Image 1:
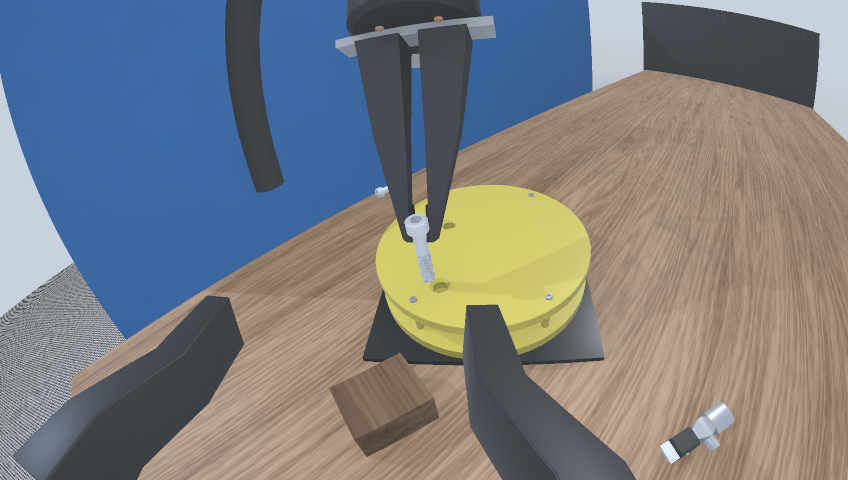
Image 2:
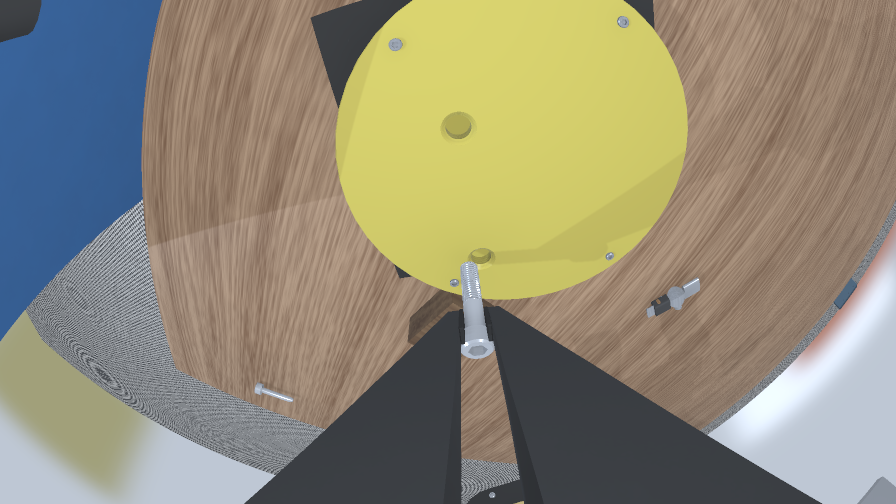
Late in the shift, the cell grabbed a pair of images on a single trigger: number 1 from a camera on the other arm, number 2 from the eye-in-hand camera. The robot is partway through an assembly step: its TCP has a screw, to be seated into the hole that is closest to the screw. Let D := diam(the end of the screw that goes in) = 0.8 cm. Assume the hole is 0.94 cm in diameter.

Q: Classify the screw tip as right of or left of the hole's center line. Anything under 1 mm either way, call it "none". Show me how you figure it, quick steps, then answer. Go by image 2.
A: Leading end at (468, 267), hole at (481, 259)
Gap along the axis ≈ 5.1 mm
Pushed straight in, it lands at (467, 260)
Its miss has a component of 13.7 px left
Scale that way ≈ 2.18 px/mm
Offset = 13.7 / 2.18 = 6.3 mm
So: left
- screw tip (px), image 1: (428, 278)
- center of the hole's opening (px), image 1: (439, 285)
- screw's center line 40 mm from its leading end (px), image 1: (417, 226)
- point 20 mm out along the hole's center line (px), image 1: (435, 261)
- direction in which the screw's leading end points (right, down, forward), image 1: [0.16, 0.77, 0.61]
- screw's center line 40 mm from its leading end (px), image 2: (476, 341)
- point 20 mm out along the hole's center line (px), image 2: (486, 290)
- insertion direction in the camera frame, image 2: [-0.03, -0.63, 0.77]
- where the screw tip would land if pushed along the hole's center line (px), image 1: (429, 284)
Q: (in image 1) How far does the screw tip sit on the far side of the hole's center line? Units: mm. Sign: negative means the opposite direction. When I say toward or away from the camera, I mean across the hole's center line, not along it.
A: 2.3
